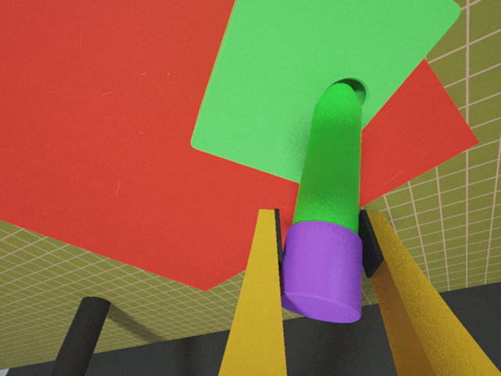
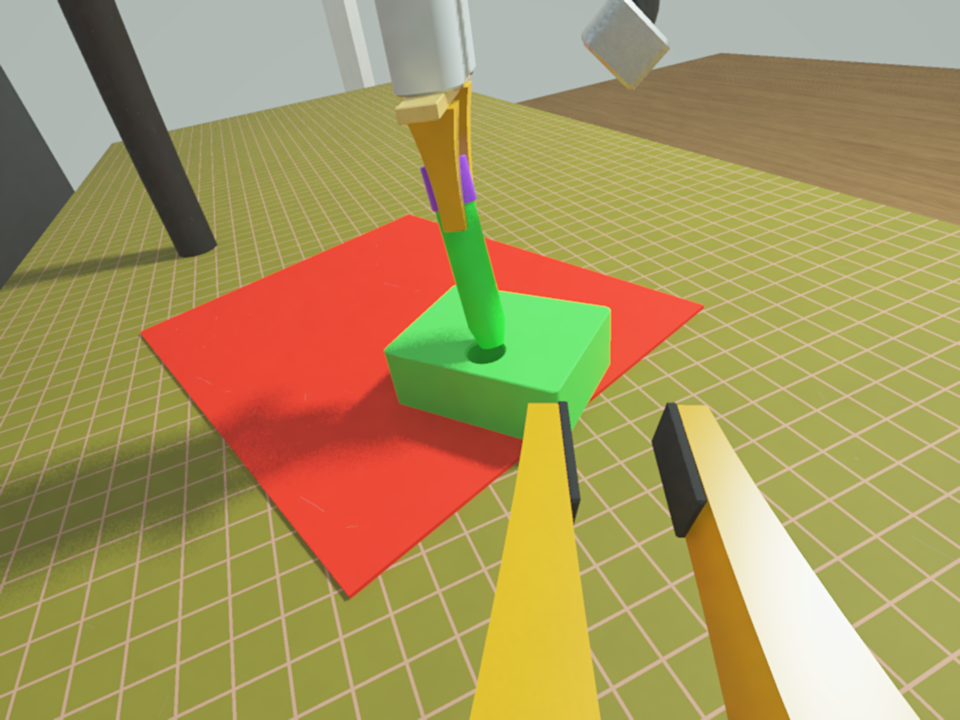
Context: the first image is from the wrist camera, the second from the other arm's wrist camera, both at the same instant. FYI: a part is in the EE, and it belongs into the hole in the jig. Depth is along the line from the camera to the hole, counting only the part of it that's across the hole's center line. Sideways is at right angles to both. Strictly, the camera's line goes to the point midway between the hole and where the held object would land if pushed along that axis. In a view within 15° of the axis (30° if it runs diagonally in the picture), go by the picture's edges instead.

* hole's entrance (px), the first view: (344, 101)
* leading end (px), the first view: (339, 95)
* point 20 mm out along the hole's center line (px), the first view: (355, 123)
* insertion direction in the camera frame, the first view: [0.01, -0.72, 0.70]
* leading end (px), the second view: (492, 343)
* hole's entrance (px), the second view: (485, 351)
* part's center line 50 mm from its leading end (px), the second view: (468, 254)
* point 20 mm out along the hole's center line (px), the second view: (480, 320)
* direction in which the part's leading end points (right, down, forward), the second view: [0.26, 0.90, 0.34]
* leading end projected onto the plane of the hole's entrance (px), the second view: (492, 346)
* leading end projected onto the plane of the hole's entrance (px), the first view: (338, 93)
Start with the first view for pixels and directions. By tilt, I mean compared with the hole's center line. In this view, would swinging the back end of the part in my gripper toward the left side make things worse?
Yes
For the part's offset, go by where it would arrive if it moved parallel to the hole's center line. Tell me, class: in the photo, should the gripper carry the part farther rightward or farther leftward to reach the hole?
It should carry it farther rightward.
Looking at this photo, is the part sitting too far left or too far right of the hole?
It's sitting too far left.
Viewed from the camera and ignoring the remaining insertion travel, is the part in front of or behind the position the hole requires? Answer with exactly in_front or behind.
in_front
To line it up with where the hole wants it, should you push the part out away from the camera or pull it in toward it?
Push out
